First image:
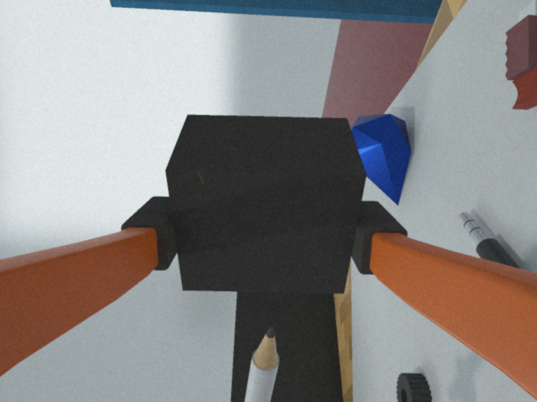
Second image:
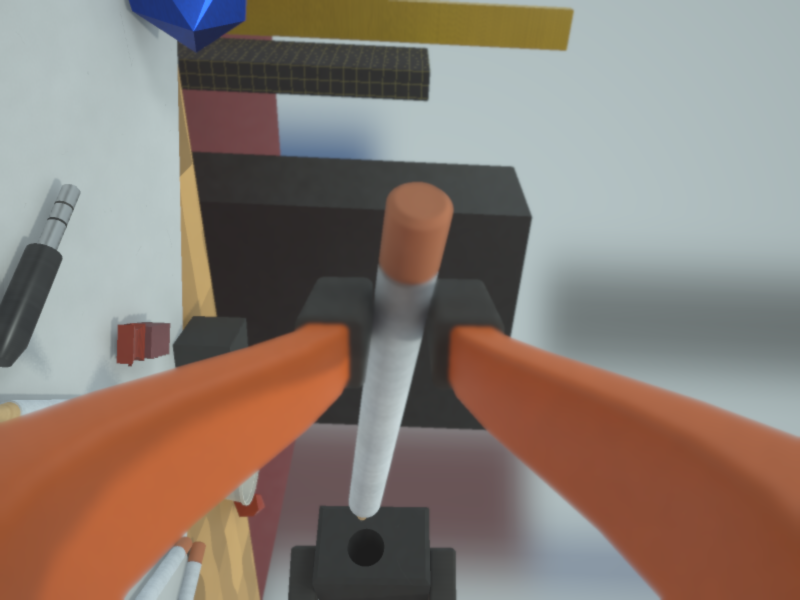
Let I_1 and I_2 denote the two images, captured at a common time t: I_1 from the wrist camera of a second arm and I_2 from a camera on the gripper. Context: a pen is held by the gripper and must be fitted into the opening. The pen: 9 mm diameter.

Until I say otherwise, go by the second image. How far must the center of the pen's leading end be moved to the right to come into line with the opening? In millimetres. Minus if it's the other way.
0.5

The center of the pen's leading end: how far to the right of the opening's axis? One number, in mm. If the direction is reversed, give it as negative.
-0.5

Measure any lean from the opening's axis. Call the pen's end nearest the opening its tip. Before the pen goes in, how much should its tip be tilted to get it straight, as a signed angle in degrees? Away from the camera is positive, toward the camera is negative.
-2.2°

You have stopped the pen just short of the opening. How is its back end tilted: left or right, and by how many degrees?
Right, 5.4°

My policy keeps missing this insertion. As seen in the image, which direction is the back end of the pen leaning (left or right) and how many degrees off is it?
Right, 5.4 degrees

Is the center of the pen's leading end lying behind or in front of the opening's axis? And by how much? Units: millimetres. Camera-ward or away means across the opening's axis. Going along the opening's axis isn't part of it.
behind, 0.3 mm

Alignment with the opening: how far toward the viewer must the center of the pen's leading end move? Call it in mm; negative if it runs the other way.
0.3
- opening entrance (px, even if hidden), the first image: [272, 264]
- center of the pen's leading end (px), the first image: [272, 326]
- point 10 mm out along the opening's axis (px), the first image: [271, 289]
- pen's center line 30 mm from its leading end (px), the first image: [261, 382]
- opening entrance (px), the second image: [365, 547]
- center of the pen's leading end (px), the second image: [361, 520]
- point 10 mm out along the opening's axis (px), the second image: [364, 537]
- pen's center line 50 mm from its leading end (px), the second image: [373, 454]
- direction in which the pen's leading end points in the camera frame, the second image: [-0.11, 0.59, 0.80]
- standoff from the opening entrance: 26.6 mm
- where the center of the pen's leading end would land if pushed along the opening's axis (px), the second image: [364, 546]
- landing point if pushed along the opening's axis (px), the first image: [274, 263]

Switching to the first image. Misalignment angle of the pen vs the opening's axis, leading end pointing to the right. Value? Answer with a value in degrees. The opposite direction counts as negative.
5.7

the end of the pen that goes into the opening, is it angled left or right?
right
